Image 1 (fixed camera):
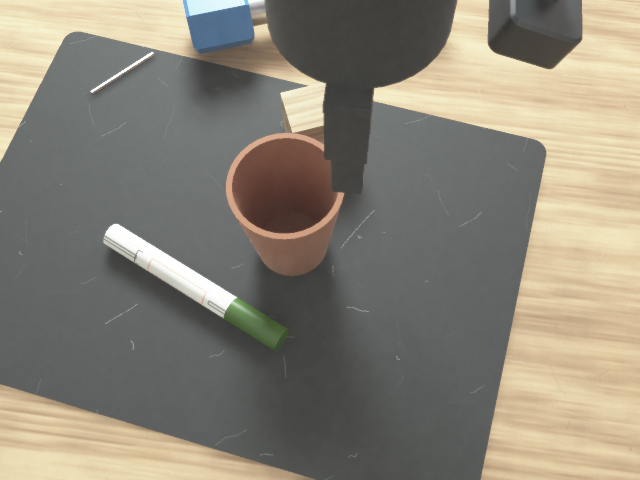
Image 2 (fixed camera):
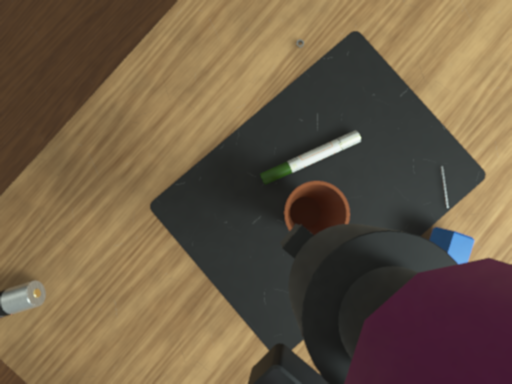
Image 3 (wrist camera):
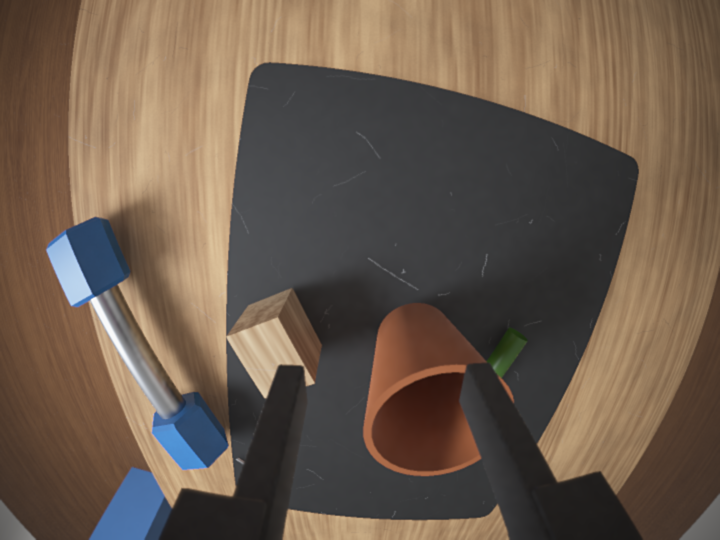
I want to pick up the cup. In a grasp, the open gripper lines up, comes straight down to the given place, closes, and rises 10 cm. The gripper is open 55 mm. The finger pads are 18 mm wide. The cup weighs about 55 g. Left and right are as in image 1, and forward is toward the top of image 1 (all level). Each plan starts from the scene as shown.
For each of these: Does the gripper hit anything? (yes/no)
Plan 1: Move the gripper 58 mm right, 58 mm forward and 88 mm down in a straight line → no
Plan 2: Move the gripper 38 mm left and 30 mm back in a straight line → no
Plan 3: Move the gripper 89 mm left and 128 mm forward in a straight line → no
